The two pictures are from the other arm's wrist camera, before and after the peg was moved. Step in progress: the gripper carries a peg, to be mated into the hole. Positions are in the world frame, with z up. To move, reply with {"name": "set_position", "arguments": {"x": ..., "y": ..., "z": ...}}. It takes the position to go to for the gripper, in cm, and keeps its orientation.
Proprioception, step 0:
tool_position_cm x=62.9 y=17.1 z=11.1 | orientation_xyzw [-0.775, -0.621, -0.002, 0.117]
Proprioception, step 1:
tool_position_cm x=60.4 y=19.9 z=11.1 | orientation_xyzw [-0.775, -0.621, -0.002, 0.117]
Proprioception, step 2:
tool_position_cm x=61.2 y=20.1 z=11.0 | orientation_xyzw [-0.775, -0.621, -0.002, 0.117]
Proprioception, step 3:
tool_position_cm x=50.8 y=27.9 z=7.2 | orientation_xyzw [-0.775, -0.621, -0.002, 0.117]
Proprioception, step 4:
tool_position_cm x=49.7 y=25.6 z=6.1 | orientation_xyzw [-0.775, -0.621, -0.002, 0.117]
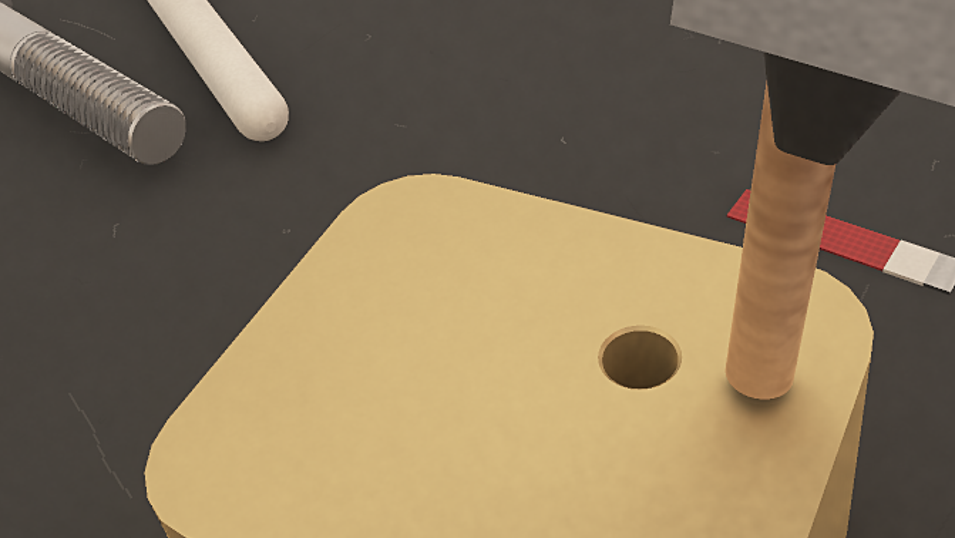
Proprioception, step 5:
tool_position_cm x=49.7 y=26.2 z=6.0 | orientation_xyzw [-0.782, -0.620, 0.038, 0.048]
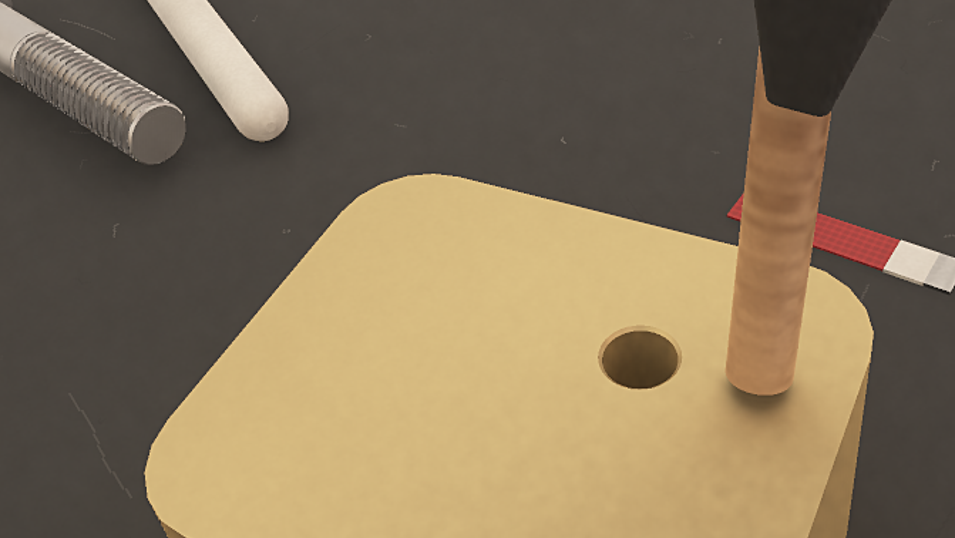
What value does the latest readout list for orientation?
[-0.782, -0.620, 0.038, 0.048]
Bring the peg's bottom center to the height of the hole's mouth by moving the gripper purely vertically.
{"name": "set_position", "arguments": {"x": 49.7, "y": 26.2, "z": 5.9}}
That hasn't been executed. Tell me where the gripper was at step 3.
x=50.8 y=27.9 z=7.2
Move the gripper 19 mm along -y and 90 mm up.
{"name": "set_position", "arguments": {"x": 49.7, "y": 24.3, "z": 15.0}}
